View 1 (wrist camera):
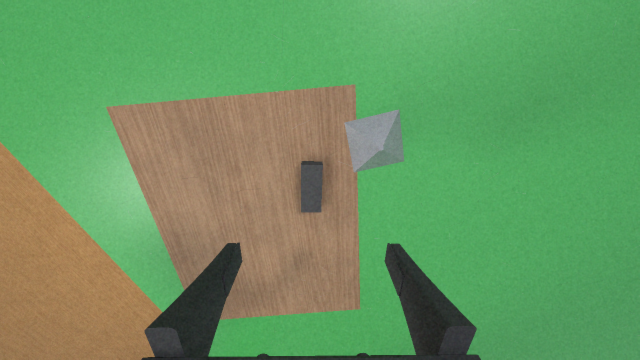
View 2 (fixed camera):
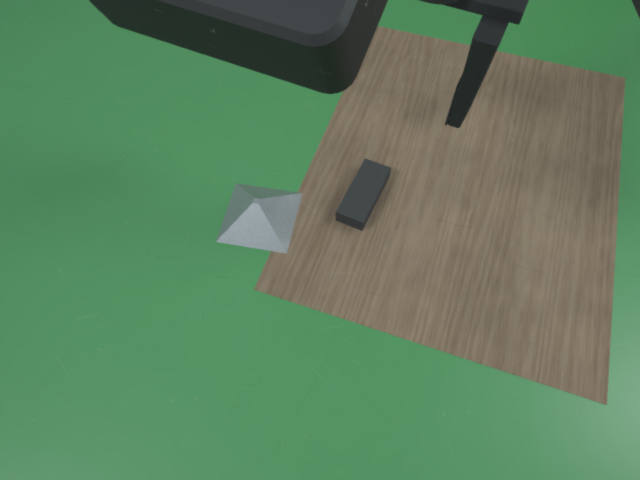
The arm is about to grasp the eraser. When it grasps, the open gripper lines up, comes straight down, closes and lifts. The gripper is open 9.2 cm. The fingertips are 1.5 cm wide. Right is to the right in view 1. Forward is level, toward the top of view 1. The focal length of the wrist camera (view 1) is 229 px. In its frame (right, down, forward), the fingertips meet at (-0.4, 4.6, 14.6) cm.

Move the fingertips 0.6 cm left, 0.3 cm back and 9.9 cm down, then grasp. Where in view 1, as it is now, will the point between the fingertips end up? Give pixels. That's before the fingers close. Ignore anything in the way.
(309, 189)

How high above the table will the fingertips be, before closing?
0.8 cm

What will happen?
It's held firmly, and lifts cleanly.
